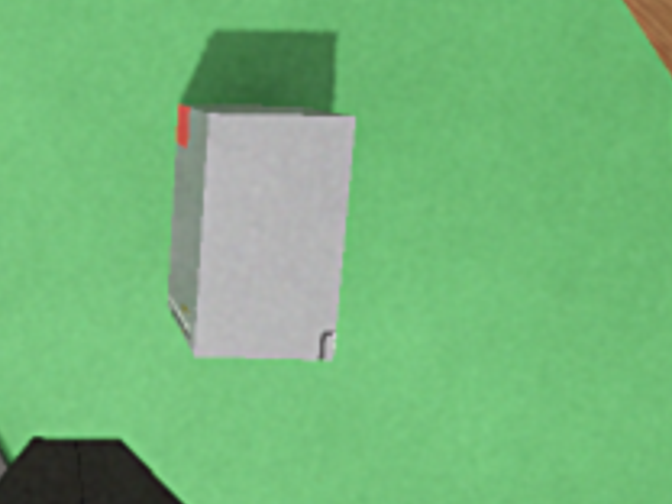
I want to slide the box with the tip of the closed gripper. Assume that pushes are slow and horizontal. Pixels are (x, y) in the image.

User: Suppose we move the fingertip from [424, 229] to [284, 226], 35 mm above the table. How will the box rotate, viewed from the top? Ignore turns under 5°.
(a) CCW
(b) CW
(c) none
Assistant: c
